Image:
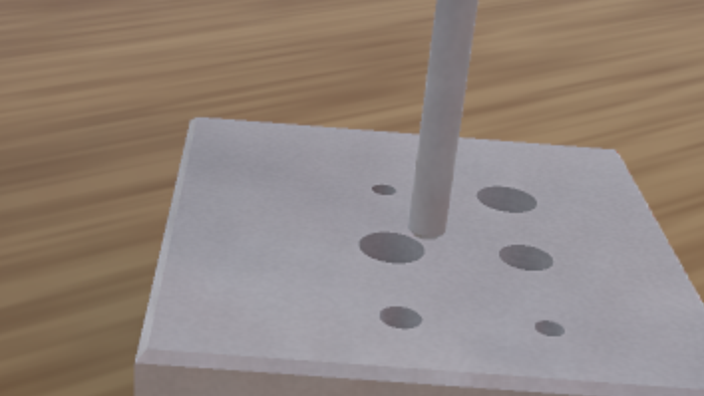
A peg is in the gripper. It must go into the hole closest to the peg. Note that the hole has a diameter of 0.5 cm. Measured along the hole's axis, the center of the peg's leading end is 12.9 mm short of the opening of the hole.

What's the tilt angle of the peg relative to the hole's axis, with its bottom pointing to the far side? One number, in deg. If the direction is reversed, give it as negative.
-5
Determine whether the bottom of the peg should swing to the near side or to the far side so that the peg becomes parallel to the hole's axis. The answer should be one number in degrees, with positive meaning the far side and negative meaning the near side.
5
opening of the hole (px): (400, 317)
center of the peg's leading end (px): (425, 235)
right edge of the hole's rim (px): (422, 320)
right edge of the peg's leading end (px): (438, 236)
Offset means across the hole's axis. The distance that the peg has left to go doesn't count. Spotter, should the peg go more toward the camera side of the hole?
No
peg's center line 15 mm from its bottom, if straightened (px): (445, 103)
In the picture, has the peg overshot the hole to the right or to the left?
It has overshot to the right.
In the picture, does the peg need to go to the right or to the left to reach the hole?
It needs to go to the left.
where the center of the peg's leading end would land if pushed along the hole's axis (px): (410, 336)
